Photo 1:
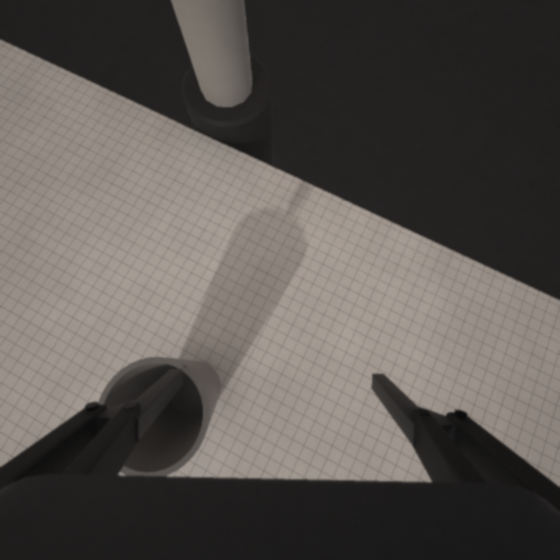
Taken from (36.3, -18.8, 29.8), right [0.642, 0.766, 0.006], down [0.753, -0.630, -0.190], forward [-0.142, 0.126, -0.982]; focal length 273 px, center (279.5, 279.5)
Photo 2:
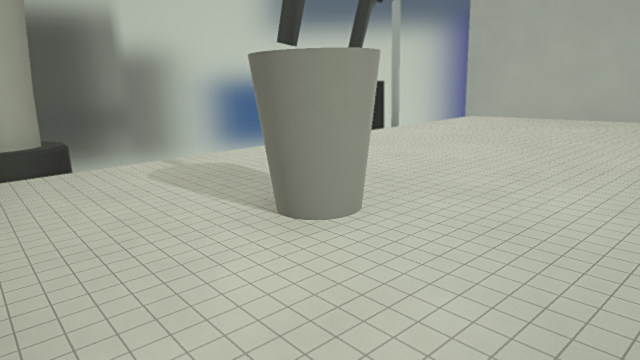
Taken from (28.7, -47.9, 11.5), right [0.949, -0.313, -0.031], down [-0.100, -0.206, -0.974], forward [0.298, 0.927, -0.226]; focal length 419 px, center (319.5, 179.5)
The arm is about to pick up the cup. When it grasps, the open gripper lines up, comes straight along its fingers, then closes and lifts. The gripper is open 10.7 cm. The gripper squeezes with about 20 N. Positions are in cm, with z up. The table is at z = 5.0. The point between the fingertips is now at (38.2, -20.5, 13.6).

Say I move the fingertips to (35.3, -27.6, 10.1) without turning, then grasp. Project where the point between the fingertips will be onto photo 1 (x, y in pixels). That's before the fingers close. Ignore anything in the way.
(168, 407)

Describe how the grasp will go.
It's held firmly, and lifts cleanly.
